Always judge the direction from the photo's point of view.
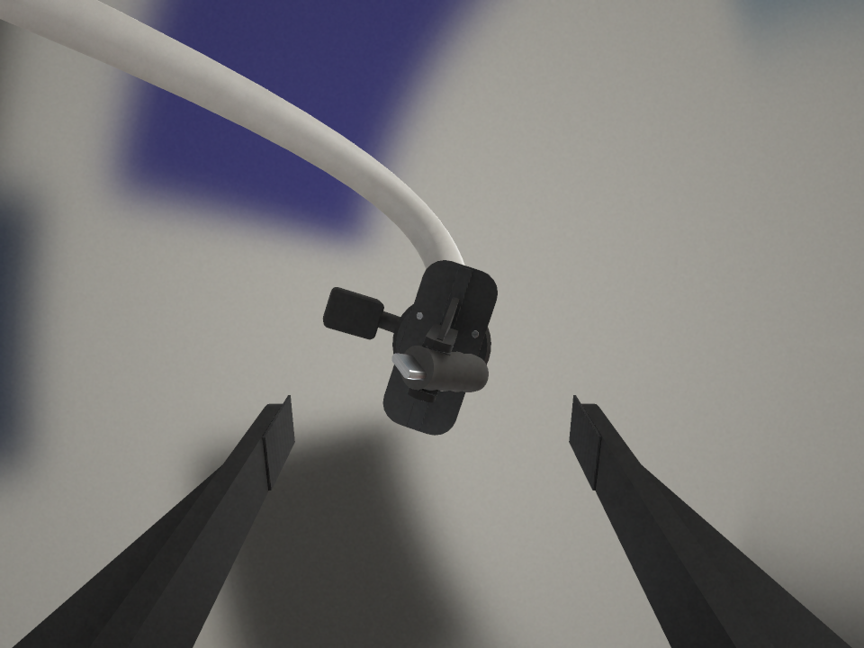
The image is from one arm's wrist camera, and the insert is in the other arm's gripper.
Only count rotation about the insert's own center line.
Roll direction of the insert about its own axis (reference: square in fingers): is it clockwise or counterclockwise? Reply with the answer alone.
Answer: clockwise
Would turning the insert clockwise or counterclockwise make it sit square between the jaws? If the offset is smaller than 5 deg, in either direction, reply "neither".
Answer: counterclockwise
